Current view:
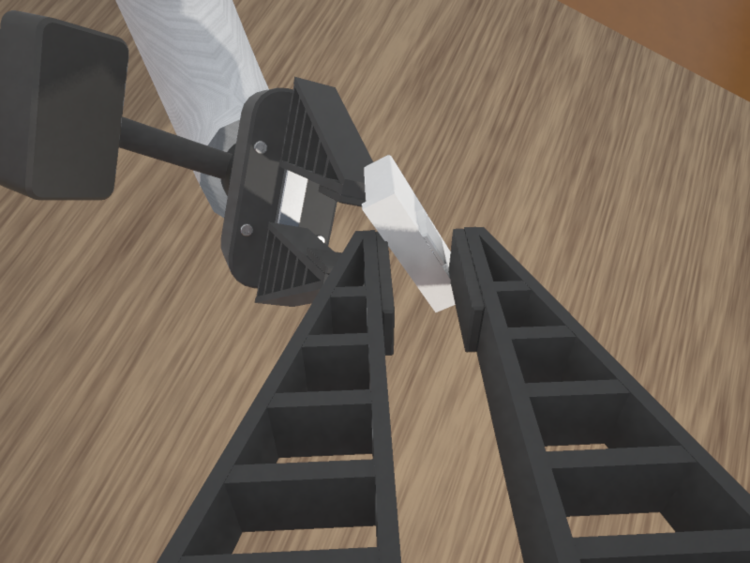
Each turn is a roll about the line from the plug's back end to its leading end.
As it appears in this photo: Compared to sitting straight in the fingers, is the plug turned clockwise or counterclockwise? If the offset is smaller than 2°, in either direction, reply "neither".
Counterclockwise
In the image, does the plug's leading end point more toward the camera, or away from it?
Away
